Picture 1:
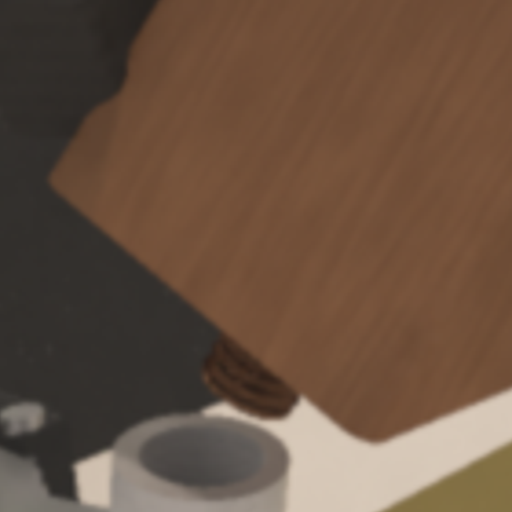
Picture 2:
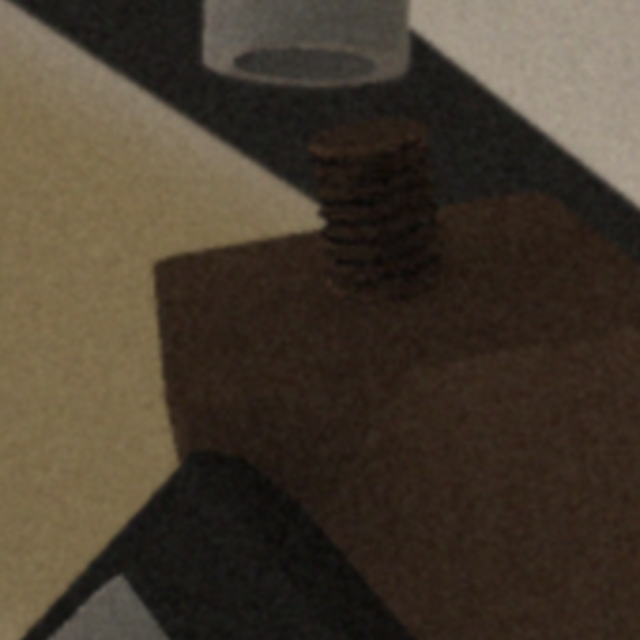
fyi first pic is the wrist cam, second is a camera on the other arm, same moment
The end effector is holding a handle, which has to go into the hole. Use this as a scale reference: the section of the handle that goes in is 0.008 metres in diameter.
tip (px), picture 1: (246, 391)
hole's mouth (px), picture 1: (202, 455)
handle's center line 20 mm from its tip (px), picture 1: (376, 175)
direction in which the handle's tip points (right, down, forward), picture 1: [-0.52, 0.80, 0.30]
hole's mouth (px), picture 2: (305, 64)
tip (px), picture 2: (367, 132)
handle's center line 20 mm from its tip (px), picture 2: (408, 429)
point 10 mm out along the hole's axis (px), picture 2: (299, 221)
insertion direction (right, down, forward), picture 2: [0.04, -0.96, 0.29]
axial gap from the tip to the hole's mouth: 4.0 mm
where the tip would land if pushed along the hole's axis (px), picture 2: (368, 70)
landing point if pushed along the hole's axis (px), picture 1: (242, 437)
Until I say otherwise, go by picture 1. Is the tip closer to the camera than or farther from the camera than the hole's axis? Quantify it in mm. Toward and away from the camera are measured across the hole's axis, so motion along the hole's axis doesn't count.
3.0 mm farther
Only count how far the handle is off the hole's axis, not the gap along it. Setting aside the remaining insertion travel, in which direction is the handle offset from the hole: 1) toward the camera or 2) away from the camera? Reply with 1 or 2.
2
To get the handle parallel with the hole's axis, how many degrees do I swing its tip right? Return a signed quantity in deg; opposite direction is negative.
24
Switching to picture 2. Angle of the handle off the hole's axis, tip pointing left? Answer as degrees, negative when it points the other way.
10
